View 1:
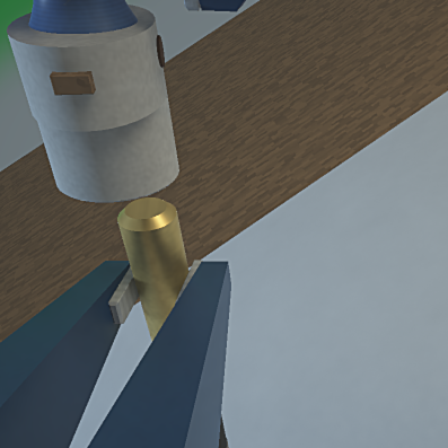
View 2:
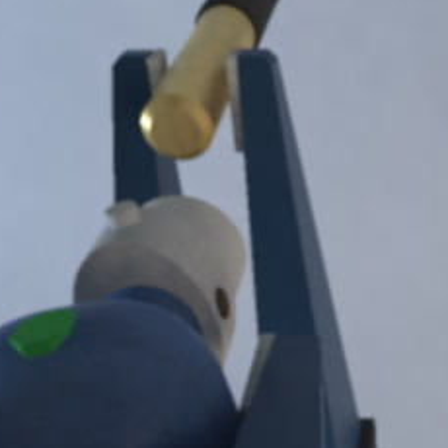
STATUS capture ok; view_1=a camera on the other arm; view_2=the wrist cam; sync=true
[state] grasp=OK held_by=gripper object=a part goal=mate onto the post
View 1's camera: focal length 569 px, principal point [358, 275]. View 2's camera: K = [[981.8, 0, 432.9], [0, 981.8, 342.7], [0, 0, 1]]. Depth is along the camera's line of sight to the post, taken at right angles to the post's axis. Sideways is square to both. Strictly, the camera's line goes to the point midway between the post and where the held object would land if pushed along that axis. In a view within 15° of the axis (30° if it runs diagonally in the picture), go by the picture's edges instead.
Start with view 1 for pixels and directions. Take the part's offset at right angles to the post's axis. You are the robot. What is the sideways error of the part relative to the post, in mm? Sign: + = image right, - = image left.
-2.5 mm
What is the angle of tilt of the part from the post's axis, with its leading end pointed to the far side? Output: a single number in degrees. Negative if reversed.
-3
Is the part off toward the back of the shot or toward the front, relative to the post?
Toward the front
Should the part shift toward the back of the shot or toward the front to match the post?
Toward the back
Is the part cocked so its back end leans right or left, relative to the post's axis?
Right
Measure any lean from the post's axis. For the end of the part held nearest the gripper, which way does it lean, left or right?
right
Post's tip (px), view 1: [145, 208]
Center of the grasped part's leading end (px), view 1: [120, 175]
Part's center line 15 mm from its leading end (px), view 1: [95, 69]
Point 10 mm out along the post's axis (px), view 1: [133, 155]
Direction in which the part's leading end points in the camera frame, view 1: [-0.04, 0.81, 0.59]
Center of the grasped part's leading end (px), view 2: [185, 250]
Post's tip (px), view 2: [175, 132]
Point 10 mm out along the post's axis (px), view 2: [159, 163]
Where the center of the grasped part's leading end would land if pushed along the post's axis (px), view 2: [203, 206]
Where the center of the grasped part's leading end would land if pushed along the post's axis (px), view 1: [139, 247]
